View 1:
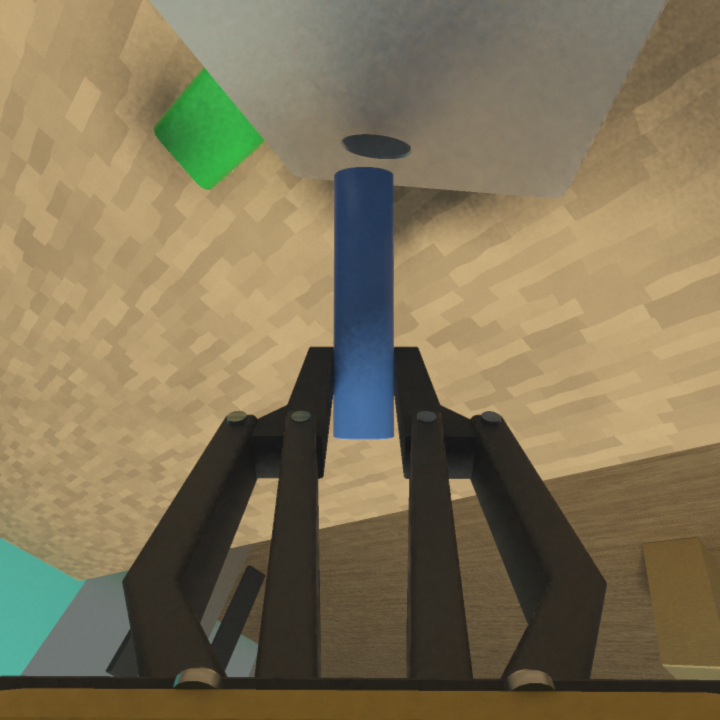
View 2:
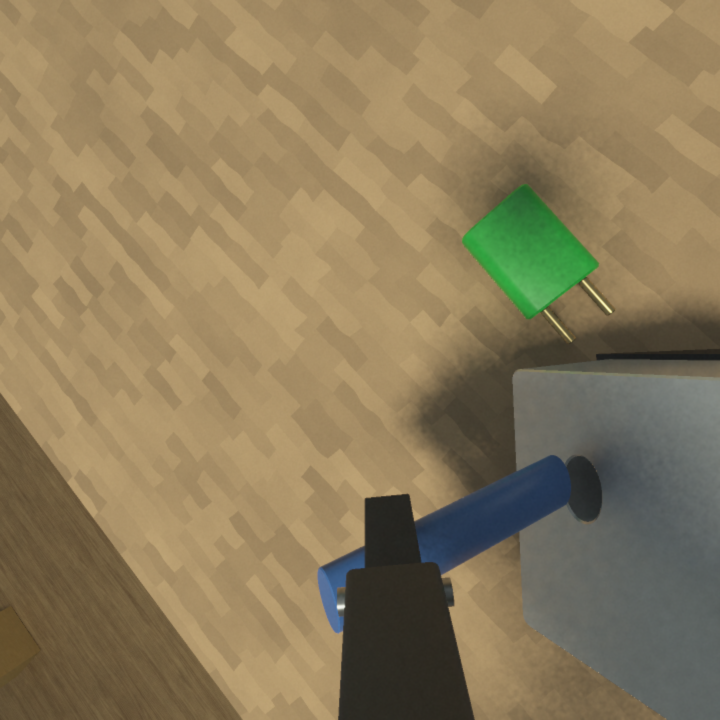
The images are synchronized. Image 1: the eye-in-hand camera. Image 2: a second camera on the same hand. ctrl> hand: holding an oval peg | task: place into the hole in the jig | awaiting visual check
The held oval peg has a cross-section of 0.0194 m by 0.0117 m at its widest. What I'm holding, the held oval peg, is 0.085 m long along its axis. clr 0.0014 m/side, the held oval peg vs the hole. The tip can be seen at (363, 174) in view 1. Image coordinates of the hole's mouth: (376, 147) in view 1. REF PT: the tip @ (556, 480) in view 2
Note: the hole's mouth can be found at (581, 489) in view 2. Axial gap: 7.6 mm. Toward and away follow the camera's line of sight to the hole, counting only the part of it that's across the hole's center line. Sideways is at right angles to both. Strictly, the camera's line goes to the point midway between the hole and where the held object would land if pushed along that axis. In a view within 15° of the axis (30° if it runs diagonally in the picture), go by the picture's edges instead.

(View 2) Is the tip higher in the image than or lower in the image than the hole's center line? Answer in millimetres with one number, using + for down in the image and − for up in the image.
-4.6

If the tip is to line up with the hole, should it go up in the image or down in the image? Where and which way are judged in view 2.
down

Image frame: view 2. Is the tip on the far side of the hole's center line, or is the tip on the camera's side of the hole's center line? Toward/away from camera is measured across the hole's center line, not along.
far side

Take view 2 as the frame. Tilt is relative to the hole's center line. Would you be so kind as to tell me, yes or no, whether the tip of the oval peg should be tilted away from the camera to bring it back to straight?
Yes

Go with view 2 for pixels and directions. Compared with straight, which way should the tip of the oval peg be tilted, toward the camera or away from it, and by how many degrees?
Away from the camera, 5°

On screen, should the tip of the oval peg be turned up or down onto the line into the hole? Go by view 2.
down

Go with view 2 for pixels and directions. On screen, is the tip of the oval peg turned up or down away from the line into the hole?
up

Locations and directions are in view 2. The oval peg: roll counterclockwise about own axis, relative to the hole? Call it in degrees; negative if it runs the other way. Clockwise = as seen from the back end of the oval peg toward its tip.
-12

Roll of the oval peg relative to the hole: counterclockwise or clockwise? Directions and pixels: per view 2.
clockwise
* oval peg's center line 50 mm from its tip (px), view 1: (363, 327)
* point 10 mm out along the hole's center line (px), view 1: (370, 178)
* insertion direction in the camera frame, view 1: [0.17, -0.99, 0.01]
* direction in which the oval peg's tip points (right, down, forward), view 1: [0.00, -1.00, 0.05]
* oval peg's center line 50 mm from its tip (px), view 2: (437, 543)
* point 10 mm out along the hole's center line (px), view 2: (560, 495)
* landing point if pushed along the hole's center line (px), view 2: (572, 476)
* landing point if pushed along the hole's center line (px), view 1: (367, 151)

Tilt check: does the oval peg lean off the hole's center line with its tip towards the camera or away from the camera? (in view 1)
away

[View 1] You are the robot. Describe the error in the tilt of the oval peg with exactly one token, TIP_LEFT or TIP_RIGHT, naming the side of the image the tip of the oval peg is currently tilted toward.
TIP_LEFT

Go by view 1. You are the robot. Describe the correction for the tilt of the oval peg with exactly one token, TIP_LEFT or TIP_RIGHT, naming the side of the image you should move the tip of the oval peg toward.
TIP_RIGHT
